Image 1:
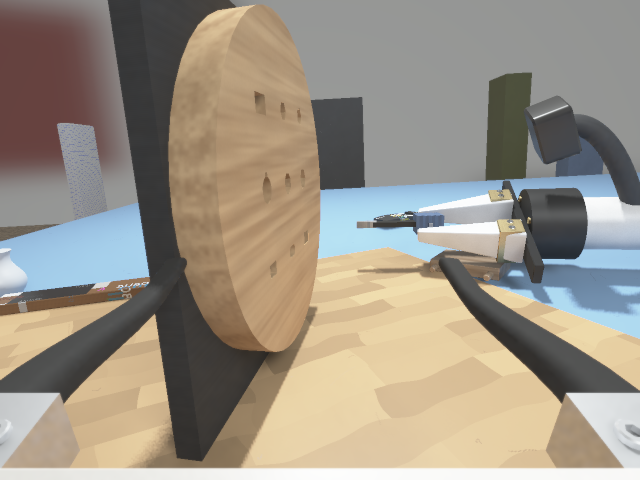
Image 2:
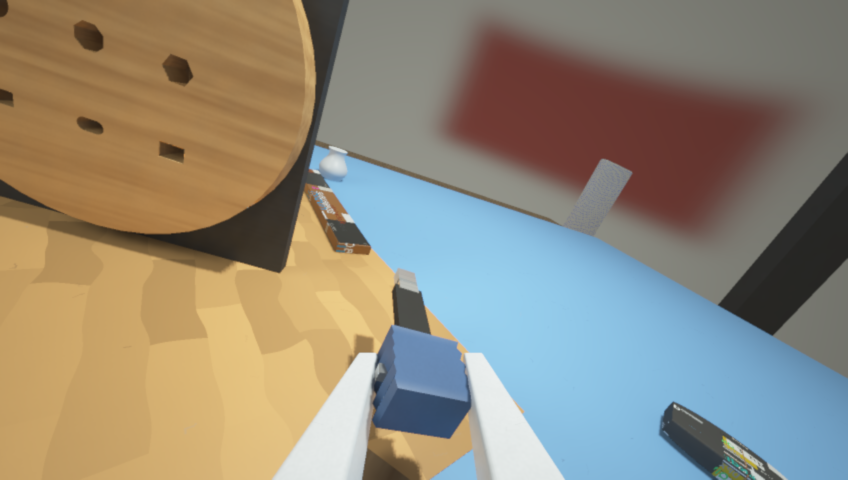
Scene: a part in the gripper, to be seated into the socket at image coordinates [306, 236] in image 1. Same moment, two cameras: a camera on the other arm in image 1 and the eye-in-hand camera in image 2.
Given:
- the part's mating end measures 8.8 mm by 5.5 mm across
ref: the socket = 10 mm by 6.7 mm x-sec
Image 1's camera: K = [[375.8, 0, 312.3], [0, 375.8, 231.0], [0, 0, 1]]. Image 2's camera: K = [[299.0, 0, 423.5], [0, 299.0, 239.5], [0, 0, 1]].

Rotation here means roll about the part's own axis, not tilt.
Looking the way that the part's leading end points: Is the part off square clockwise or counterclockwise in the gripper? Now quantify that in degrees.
clockwise, 24 degrees

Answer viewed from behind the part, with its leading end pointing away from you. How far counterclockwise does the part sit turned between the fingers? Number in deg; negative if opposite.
-24

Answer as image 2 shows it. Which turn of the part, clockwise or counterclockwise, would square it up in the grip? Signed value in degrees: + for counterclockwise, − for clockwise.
24
